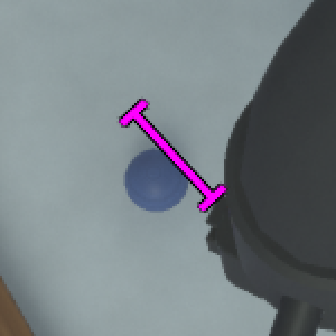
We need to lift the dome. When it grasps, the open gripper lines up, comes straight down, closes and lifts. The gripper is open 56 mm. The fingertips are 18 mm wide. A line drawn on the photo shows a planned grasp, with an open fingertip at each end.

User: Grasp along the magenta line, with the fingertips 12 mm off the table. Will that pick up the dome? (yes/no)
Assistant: no
